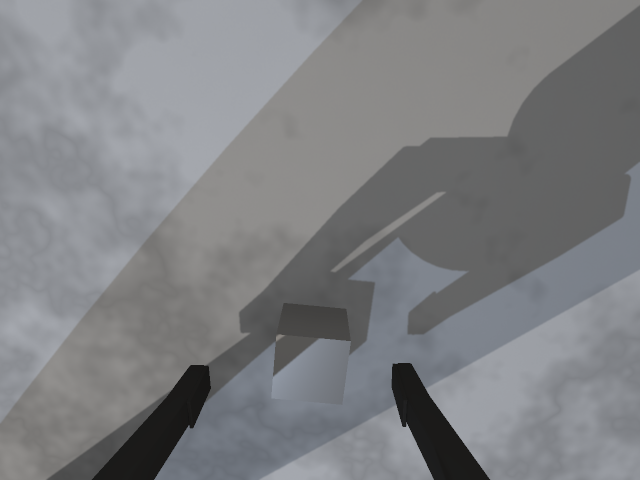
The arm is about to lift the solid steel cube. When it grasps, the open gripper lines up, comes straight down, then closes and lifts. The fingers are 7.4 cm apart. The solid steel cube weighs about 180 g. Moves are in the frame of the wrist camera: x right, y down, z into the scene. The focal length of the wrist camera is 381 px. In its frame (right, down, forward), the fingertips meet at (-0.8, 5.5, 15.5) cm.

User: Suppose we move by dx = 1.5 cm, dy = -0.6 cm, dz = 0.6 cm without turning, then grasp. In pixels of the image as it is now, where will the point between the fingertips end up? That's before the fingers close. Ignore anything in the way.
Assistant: (336, 356)

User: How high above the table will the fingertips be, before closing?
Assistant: 1.6 cm

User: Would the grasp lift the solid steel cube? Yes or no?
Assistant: Yes
